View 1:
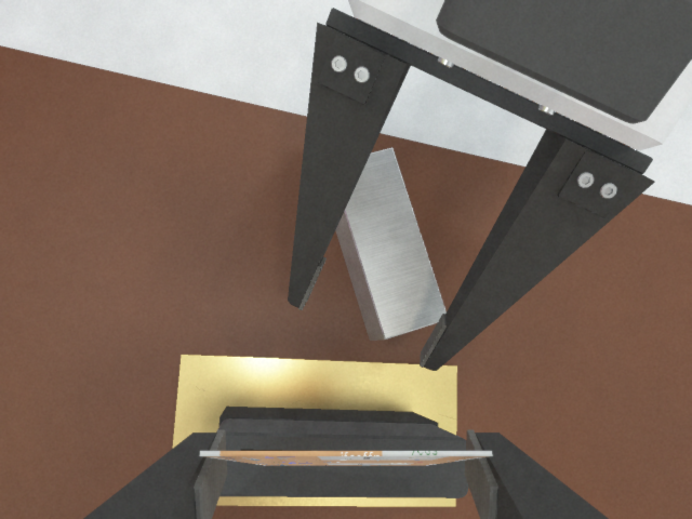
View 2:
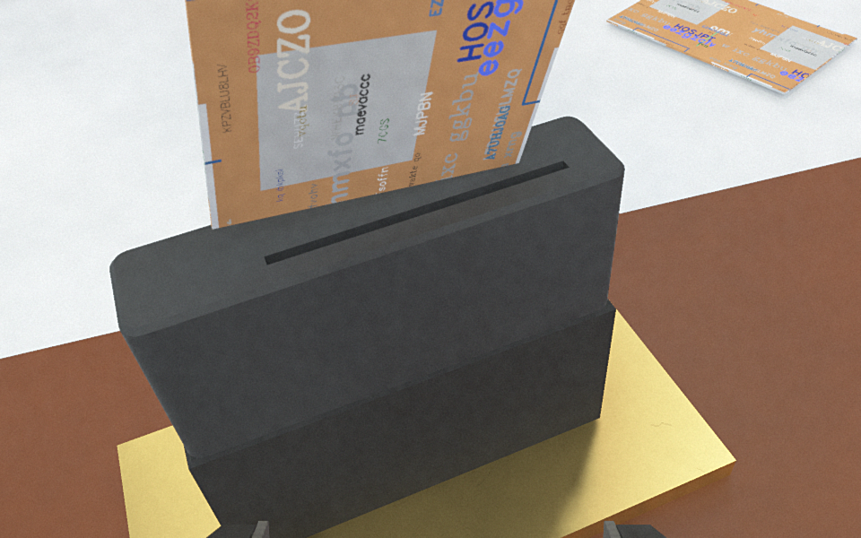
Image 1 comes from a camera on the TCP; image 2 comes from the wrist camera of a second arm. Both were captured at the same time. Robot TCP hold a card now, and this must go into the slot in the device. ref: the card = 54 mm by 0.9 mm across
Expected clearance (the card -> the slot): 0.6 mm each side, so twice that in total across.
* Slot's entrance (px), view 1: (323, 454)
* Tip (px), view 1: (346, 463)
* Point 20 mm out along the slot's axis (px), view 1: (330, 466)
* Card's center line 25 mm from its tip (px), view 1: (346, 461)
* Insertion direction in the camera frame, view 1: [-0.15, 0.16, 0.98]
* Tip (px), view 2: (375, 192)
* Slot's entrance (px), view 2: (422, 210)
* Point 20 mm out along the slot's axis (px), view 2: (412, 110)
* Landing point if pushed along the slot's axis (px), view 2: (379, 215)
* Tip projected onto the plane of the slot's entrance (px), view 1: (343, 460)

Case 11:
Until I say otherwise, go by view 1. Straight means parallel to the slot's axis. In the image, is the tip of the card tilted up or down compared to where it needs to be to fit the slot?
down

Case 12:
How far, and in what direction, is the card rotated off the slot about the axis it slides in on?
2 degrees counterclockwise

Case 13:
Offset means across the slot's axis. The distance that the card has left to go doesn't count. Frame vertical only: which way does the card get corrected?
Toward the top

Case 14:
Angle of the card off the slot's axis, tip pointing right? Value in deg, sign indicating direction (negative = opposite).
8

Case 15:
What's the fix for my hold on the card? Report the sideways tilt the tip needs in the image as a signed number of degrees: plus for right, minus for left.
-8°

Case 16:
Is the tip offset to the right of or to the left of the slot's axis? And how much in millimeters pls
7.0 mm right

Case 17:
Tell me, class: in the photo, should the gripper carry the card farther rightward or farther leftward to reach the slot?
It should carry it farther leftward.

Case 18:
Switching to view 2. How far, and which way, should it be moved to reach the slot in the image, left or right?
7.4 mm right

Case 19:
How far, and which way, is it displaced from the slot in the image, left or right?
7.4 mm left
